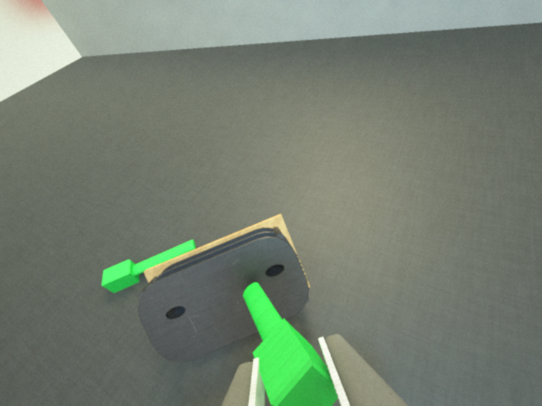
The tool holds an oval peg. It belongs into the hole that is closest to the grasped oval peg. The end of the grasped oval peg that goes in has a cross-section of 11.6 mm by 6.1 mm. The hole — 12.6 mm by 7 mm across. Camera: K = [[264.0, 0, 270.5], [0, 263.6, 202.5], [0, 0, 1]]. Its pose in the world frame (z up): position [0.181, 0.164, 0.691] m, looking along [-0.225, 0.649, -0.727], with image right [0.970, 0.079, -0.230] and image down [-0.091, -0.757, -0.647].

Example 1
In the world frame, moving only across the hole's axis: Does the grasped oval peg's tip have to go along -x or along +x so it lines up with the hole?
+x

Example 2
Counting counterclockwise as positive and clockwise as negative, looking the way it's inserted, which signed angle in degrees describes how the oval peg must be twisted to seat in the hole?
-21°

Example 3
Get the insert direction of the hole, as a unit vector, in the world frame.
[-0.30, 0.70, -0.65]

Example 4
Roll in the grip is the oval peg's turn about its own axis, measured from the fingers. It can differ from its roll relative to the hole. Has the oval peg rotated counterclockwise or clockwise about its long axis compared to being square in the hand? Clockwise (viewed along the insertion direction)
counterclockwise

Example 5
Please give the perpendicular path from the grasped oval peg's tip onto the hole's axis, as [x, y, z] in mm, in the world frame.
[15.2, 8.4, 2.1]

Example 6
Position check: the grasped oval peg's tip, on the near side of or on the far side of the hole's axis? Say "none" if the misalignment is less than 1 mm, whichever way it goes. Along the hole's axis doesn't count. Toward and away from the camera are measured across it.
far side

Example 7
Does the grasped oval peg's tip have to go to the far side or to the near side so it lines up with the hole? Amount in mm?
6.8 mm to the near side

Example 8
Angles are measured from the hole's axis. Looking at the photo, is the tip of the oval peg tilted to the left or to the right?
To the left.

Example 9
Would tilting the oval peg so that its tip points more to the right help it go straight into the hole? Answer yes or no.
yes

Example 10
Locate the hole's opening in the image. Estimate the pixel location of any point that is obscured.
(274, 270)

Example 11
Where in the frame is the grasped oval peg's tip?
(250, 290)

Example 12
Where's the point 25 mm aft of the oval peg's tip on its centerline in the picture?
(260, 308)

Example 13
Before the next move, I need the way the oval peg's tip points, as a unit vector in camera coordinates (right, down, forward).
[-0.27, -0.05, 0.96]

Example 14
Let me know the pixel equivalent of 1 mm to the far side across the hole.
1.6

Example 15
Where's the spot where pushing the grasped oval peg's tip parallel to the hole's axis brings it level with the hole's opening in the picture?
(250, 285)

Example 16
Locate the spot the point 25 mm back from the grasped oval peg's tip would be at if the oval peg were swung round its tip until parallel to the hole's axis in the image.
(251, 310)

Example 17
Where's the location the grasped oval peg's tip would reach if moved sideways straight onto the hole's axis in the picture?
(276, 274)
